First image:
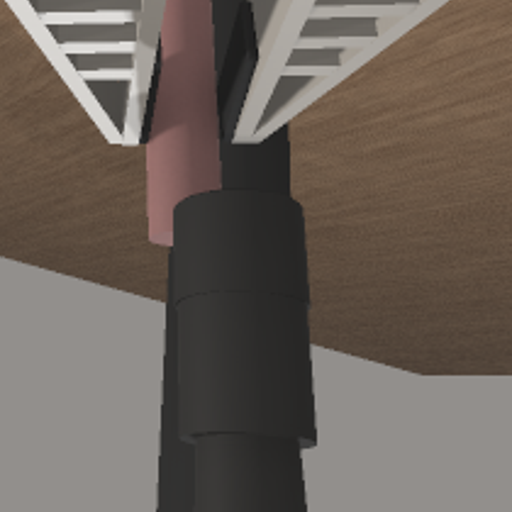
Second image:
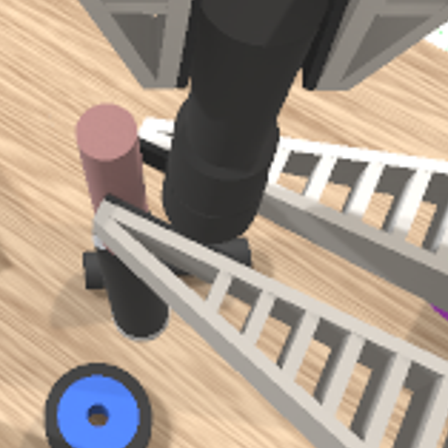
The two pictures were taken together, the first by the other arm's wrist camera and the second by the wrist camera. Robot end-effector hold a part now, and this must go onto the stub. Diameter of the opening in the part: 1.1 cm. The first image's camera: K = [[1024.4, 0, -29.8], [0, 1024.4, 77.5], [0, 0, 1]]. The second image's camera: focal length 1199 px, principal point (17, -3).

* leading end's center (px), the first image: (237, 209)
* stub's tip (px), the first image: (186, 238)
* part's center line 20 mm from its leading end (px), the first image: (244, 372)
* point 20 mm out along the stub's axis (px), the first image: (191, 382)
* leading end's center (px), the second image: (209, 198)
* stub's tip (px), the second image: (106, 131)
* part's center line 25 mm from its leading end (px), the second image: (224, 138)
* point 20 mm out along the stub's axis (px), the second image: (96, 79)
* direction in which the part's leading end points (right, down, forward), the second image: [0.05, 0.50, 0.87]
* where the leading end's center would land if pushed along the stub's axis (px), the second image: (209, 200)
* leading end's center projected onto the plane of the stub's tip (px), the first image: (236, 202)
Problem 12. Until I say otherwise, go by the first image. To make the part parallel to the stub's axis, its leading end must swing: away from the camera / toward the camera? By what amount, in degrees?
5° toward
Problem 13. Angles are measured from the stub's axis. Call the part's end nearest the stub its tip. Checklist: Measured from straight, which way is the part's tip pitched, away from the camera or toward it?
The tip is pitched 5° away from the camera.
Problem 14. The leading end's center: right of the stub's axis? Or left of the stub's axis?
right
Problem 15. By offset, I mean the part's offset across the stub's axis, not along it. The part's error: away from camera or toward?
Toward the camera.
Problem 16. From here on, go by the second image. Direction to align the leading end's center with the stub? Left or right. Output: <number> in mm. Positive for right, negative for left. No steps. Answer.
-16
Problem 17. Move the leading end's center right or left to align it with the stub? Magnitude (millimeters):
16 mm left
